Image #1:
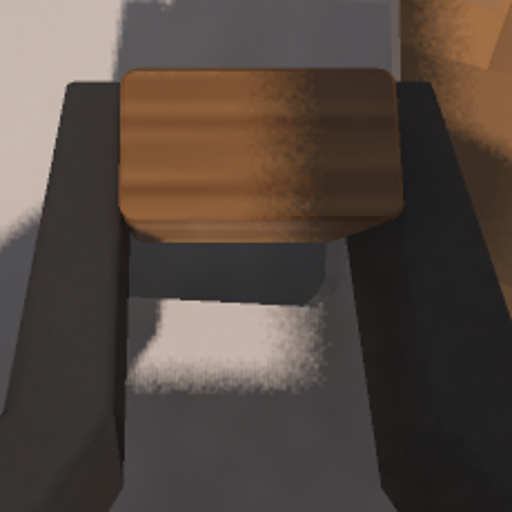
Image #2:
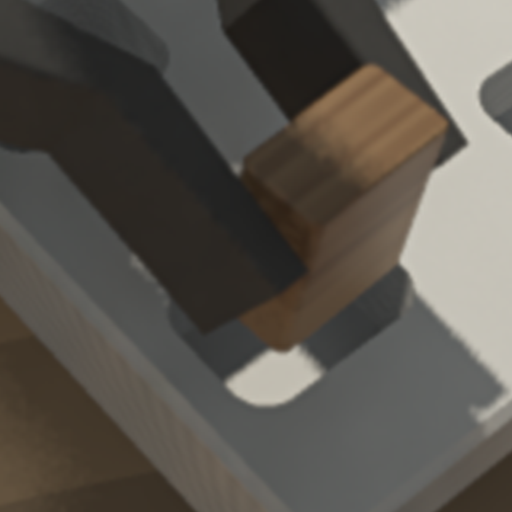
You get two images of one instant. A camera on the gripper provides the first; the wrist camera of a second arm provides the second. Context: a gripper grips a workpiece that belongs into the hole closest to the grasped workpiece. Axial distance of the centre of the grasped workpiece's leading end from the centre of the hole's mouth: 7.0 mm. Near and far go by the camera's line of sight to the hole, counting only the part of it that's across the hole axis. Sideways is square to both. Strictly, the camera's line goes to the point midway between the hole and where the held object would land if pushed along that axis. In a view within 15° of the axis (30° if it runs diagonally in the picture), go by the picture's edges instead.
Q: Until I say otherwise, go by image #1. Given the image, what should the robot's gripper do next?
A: Roll the workpiece 3° clockwise, as seen from its tail end. Then slide it straight in.
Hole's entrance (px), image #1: [216, 211]
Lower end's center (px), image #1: [234, 185]
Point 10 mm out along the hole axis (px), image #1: [223, 196]
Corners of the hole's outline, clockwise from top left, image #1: [93, 118], [347, 132], [347, 309], [79, 294]
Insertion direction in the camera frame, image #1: [0.00, 0.27, 0.96]
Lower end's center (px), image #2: [307, 276]
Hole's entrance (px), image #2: [292, 300]
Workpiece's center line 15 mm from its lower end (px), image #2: [334, 183]
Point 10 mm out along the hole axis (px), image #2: [310, 244]
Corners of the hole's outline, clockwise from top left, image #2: [149, 306], [321, 189], [433, 293], [260, 421]
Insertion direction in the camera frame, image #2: [-0.04, 0.59, 0.81]
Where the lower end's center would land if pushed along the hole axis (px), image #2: [294, 315]
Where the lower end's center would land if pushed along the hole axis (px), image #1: [229, 196]
